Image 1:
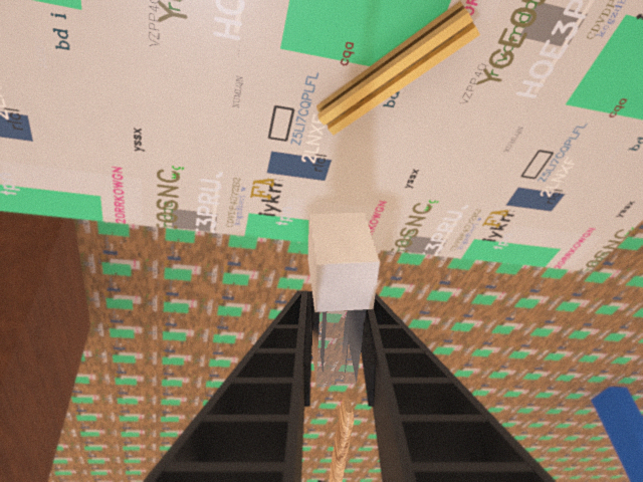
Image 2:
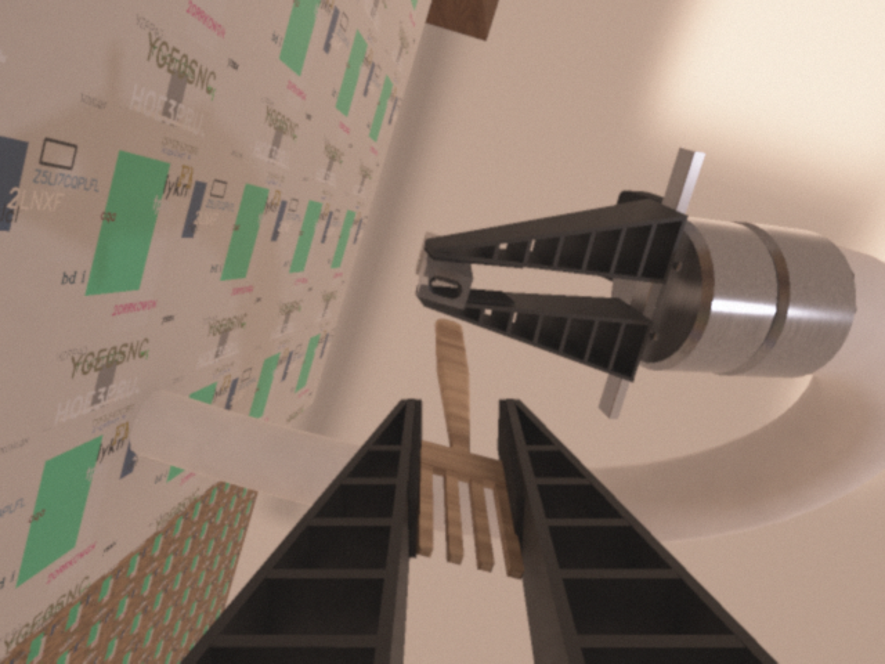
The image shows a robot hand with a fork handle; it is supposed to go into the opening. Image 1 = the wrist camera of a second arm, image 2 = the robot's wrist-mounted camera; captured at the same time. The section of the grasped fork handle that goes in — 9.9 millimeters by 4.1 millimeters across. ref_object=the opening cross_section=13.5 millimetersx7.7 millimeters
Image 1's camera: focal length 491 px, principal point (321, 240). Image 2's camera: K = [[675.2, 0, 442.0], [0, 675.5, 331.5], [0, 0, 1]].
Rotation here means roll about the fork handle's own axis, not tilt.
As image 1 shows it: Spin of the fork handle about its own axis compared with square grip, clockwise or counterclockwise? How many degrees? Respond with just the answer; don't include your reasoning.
17° counterclockwise

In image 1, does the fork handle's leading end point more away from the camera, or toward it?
Toward
